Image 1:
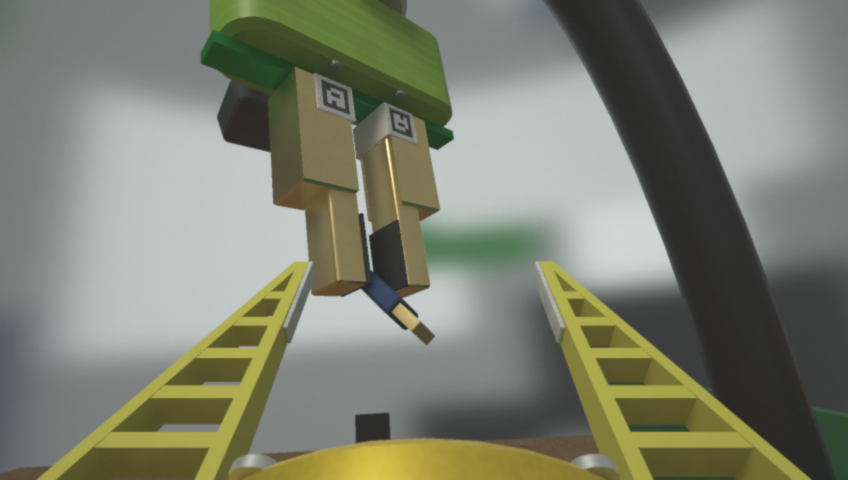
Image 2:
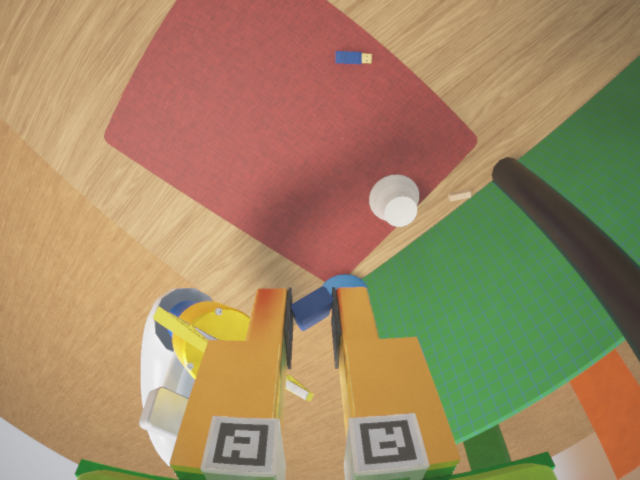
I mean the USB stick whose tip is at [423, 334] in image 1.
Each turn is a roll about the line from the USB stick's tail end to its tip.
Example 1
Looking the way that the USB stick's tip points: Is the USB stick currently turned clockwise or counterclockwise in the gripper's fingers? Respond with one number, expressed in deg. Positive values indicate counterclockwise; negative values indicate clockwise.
31
